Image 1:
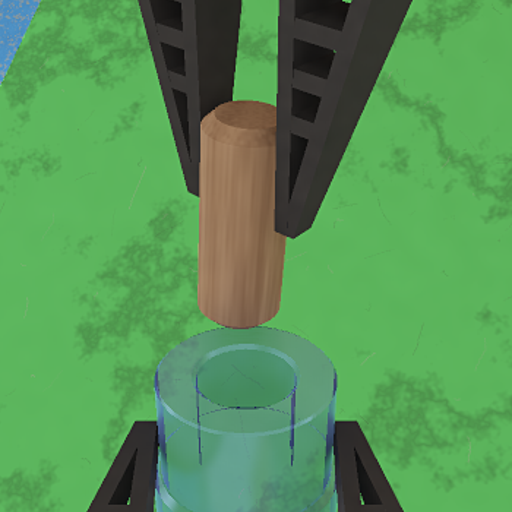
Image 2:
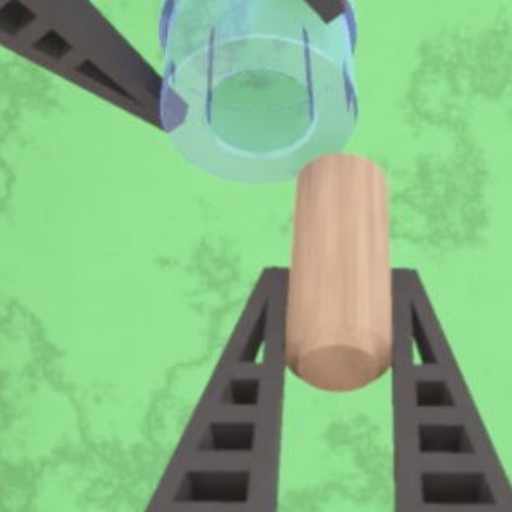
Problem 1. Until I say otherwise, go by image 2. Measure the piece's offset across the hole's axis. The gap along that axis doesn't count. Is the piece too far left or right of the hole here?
right
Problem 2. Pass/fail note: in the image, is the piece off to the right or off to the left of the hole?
Off to the right
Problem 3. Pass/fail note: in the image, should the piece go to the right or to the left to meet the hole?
To the left
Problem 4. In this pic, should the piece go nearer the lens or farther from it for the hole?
Nearer
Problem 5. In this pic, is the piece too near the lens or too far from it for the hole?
Too far
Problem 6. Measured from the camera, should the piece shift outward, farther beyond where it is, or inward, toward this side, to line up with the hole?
Inward
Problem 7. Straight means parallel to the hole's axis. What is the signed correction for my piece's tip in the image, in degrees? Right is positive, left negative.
-5°
